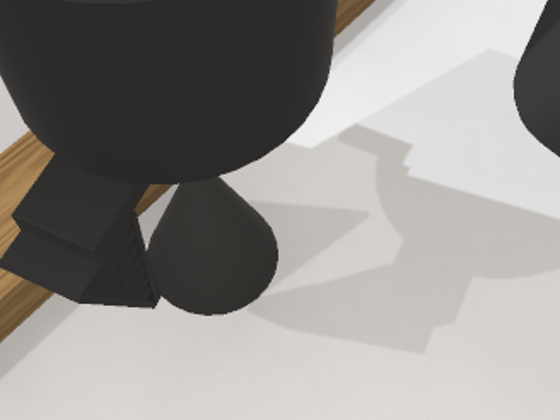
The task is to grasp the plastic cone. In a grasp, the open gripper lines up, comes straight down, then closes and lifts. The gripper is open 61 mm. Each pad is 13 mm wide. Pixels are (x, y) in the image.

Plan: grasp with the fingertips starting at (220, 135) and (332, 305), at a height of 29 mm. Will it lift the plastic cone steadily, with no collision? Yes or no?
No
